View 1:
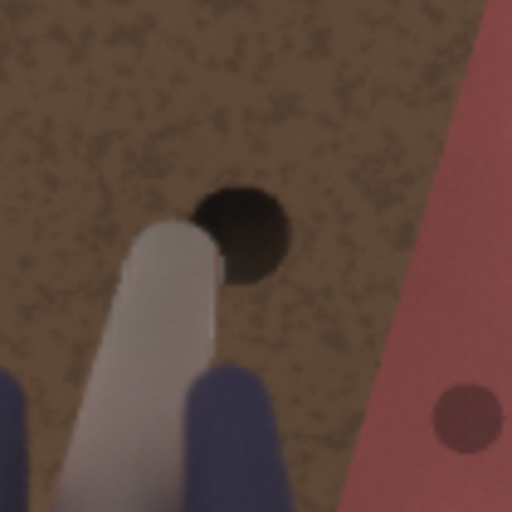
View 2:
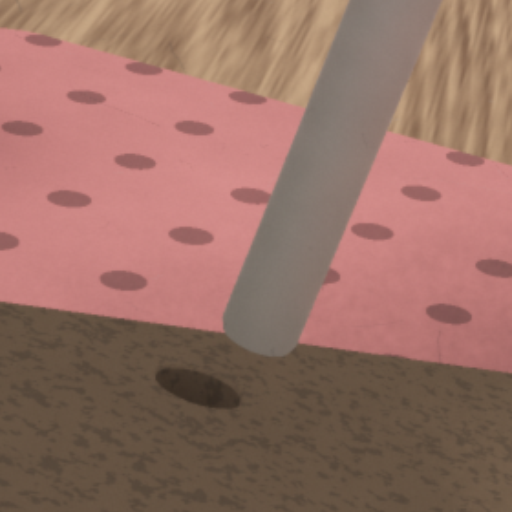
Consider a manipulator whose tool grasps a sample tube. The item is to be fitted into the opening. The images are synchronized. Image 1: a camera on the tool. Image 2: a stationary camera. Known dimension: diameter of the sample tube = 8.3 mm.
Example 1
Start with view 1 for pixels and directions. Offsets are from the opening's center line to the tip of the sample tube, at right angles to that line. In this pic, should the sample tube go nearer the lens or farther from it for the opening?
Farther

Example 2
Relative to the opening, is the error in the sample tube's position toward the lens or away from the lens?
Toward the lens

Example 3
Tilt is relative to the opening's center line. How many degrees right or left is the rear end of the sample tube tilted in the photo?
5° left.

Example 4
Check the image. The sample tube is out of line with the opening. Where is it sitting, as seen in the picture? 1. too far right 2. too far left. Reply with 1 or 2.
2

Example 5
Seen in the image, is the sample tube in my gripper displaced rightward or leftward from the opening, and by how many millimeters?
Leftward, 6 mm

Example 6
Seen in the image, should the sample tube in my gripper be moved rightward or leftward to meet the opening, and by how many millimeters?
Rightward, 6 mm
